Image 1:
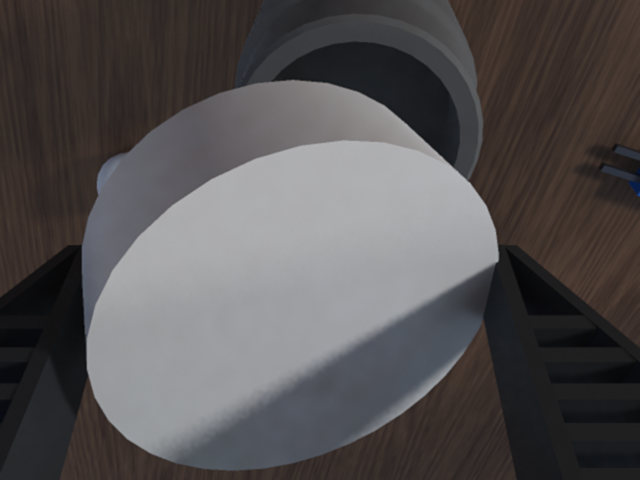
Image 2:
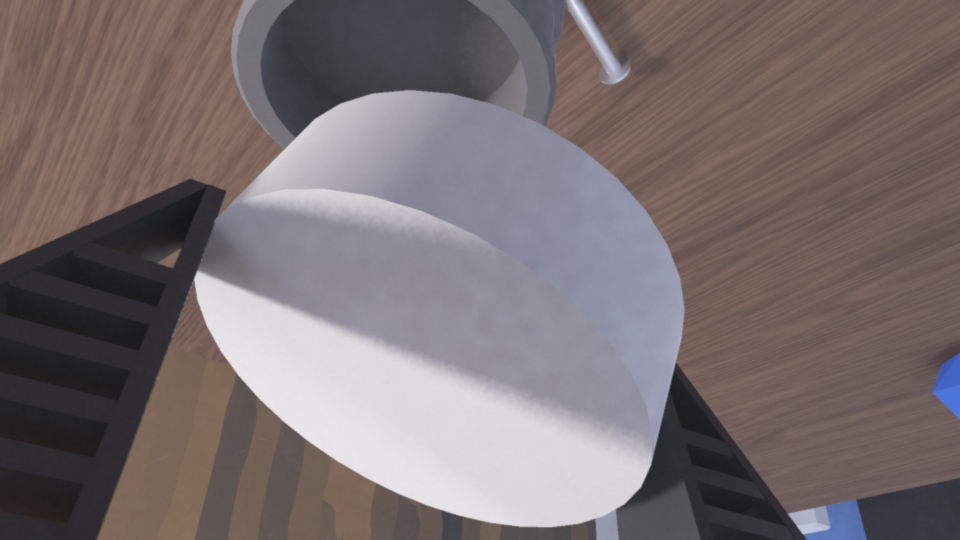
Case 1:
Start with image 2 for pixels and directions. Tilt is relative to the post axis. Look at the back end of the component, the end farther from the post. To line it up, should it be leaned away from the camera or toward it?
Away
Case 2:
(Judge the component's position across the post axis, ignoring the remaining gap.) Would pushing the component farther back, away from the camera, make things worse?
Yes
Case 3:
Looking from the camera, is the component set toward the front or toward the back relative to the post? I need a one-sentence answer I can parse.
It is set toward the back.
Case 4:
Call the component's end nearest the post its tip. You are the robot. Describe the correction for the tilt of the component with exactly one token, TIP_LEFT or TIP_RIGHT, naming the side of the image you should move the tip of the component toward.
TIP_LEFT
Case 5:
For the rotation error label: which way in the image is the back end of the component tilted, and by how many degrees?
Left, 21°
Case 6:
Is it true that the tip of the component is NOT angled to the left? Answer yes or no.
yes
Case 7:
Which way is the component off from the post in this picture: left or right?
right
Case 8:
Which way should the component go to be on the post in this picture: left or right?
left
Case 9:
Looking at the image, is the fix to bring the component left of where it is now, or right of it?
The fix is to bring it left.
